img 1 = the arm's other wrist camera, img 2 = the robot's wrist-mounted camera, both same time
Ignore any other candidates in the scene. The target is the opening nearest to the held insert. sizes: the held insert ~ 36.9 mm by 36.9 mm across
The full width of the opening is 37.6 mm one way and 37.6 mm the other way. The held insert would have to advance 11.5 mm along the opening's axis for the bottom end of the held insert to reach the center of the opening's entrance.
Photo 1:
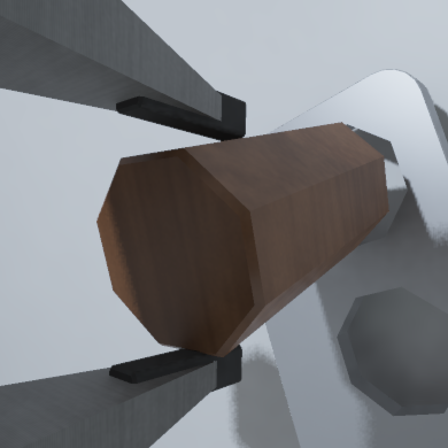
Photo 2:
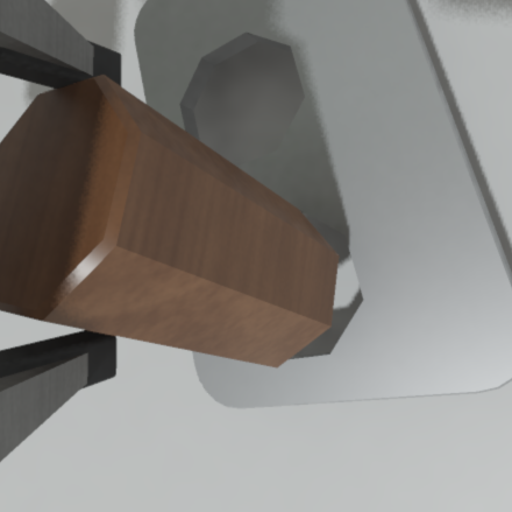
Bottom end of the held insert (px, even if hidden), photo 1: (326, 187)
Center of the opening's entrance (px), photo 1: (344, 188)
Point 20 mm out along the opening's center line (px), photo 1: (312, 187)
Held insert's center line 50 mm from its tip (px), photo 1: (229, 231)
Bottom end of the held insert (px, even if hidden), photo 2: (261, 283)
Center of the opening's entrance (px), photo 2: (281, 283)
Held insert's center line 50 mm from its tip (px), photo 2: (120, 224)
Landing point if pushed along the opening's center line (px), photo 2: (281, 283)
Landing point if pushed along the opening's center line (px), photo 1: (343, 188)
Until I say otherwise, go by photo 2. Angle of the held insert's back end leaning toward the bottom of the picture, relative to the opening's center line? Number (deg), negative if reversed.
-12
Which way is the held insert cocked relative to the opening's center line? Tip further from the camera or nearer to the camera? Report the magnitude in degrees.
Nearer, 2°
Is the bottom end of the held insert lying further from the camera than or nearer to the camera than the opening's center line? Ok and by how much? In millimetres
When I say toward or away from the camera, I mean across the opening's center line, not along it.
Nearer, 0.1 mm
